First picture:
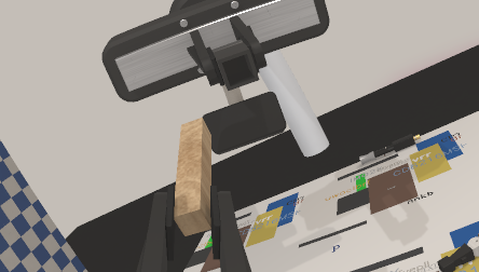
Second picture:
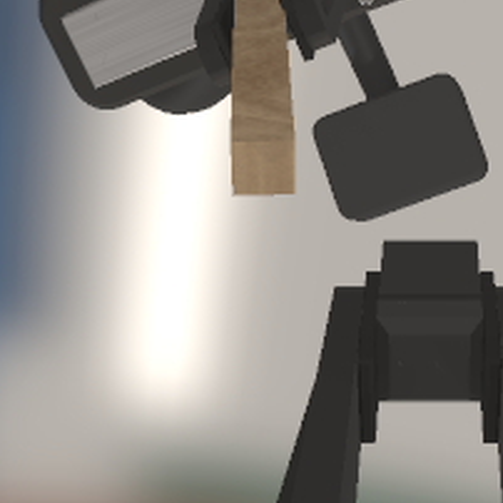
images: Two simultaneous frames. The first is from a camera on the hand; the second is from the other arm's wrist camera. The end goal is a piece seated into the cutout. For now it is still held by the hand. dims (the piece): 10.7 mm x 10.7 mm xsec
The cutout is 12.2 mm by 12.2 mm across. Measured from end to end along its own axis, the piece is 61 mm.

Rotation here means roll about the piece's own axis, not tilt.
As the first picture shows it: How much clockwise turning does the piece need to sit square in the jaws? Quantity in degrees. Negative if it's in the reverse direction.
23

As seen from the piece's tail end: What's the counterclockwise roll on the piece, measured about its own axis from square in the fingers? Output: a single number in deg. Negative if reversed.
23

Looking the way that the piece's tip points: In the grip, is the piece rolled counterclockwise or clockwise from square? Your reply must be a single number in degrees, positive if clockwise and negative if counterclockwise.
-23
